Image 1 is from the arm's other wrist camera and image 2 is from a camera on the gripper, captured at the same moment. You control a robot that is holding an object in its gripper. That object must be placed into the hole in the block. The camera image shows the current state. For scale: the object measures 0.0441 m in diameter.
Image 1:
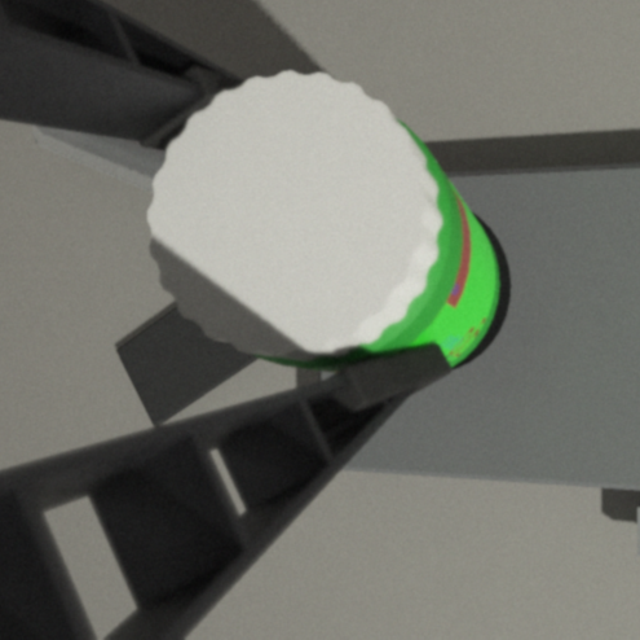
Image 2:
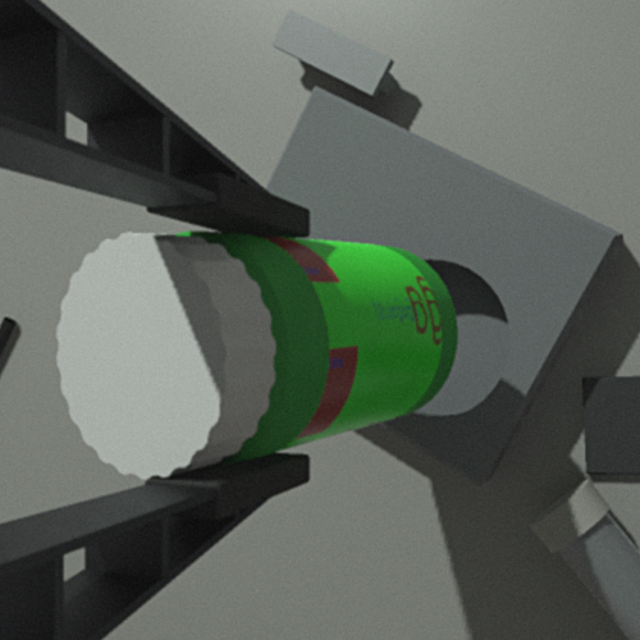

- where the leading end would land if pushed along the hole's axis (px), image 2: (413, 333)
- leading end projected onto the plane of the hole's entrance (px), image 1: (445, 281)
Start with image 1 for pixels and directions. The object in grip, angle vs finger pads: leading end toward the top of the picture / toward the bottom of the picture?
down
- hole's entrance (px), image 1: (426, 285)
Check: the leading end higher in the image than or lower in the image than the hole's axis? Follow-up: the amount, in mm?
1 mm higher
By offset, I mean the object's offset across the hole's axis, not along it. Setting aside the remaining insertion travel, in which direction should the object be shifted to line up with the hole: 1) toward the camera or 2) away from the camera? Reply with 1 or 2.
2
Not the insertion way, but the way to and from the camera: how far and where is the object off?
5 mm too close to the camera
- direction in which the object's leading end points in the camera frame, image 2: [0.53, -0.05, 0.85]
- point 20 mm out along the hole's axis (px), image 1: (396, 288)
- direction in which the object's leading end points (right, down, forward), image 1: [0.15, 0.18, 0.97]
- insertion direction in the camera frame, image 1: [0.32, 0.01, 0.95]
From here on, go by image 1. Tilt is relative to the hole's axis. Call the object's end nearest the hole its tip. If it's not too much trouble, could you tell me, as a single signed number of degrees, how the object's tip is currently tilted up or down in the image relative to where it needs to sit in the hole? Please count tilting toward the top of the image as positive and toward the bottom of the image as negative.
-9°
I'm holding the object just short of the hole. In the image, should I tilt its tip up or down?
Up
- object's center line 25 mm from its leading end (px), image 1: (380, 268)
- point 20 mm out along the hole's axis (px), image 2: (410, 338)
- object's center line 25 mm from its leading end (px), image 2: (327, 337)
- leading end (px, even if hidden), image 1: (406, 285)
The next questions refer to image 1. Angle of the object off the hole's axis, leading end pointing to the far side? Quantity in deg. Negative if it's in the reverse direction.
+11
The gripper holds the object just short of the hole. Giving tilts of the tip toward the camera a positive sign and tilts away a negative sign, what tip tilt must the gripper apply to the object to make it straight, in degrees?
+11°
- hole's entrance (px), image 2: (430, 339)
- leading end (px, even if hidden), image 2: (384, 332)
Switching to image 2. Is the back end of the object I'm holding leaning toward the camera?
No.
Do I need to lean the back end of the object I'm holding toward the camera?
Yes.
